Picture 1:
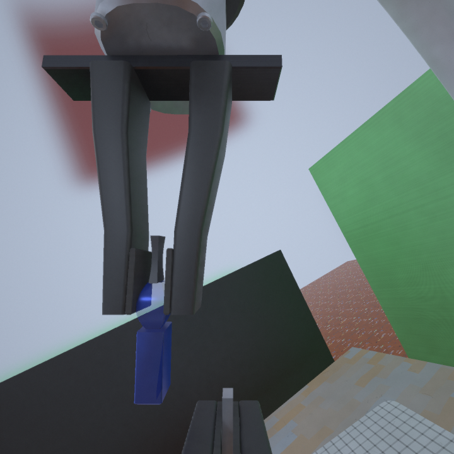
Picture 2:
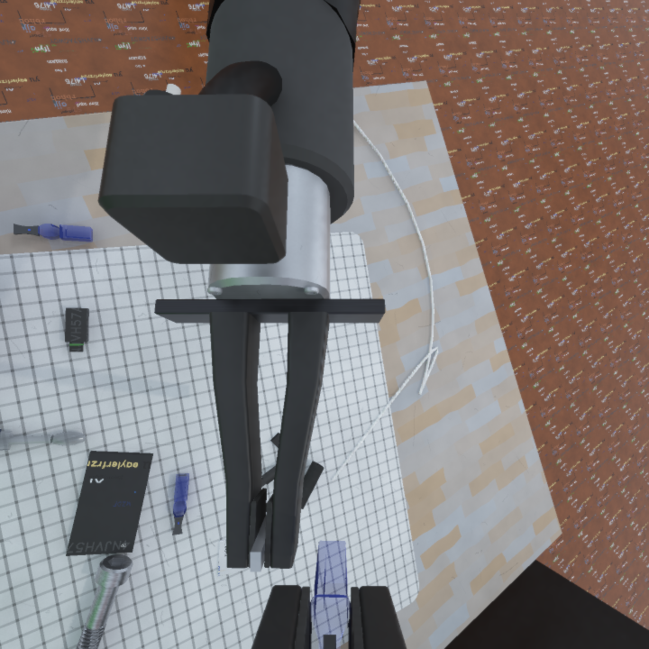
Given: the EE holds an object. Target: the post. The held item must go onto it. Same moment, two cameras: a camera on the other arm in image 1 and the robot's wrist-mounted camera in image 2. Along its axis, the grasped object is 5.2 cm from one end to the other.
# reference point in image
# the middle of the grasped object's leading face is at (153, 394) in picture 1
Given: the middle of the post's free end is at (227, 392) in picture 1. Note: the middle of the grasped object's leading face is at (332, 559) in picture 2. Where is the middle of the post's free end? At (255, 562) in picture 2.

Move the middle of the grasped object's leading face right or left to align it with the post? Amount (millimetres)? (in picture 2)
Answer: Left, 24 mm

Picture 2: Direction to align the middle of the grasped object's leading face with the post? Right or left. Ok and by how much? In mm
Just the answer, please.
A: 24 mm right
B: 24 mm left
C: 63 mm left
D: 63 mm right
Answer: B

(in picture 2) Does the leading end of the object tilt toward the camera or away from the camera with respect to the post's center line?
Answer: Away

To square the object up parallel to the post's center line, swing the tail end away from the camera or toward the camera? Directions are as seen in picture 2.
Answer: Away

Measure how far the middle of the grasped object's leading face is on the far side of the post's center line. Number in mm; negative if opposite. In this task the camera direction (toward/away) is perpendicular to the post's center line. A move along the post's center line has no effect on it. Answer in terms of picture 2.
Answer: -6

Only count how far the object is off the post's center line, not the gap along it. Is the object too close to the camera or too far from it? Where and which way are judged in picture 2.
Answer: Too close
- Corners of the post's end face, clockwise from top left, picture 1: (223, 388), (232, 388), (233, 398), (222, 398)
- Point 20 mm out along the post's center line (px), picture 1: (228, 329)
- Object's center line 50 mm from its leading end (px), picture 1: (158, 241)
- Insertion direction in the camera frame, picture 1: [0.00, 0.99, -0.14]
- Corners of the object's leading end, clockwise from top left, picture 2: (318, 540), (345, 540), (345, 578), (318, 577)
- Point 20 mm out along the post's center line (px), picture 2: (237, 610)
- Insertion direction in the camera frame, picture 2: [0.01, 0.07, 1.00]
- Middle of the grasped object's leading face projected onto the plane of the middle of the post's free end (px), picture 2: (332, 558)
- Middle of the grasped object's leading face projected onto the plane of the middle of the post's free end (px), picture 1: (153, 395)
